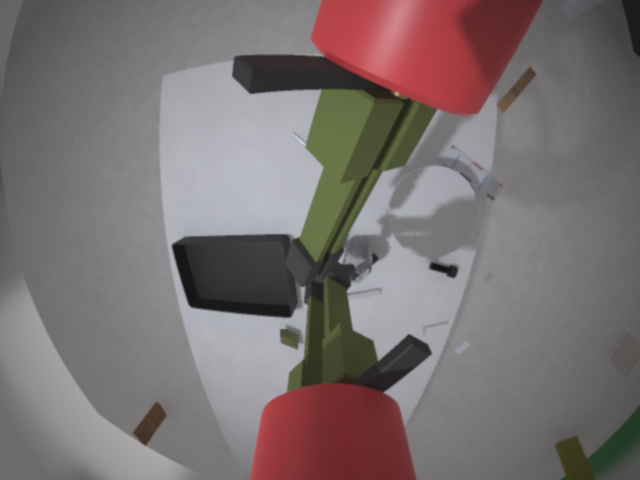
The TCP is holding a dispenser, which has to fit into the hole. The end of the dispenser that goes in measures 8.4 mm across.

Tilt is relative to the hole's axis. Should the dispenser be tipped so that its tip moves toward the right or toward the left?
Its tip should move toward the left.
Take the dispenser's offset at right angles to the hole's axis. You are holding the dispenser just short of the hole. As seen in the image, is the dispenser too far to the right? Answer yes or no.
No
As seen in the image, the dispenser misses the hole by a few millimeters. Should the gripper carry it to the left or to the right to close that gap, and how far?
To the right, 1.8 mm
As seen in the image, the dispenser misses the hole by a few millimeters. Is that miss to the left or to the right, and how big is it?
To the left, 1.8 mm
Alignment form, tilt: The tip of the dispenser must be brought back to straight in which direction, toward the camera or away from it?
The tip must be brought back 18.2° toward the camera.
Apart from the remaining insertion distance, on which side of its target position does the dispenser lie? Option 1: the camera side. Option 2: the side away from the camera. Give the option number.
1
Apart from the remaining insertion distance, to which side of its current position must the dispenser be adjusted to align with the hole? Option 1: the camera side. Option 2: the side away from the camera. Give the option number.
2
